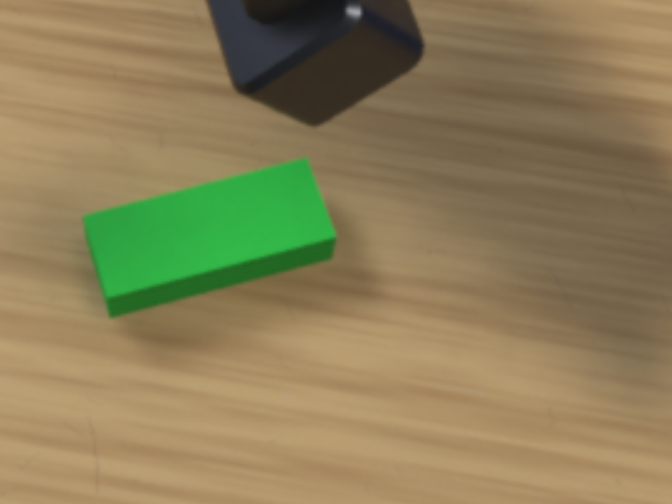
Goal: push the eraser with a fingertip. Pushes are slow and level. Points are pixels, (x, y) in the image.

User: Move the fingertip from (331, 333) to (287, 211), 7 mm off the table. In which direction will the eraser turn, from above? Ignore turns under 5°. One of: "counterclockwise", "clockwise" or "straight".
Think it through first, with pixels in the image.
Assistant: In the image, it goes mostly up.
The center of mass is at (208, 237).
The push's line passes right of the center of mass.
Pushing up, right of the center of mass, turns it counterclockwise.
Answer: counterclockwise
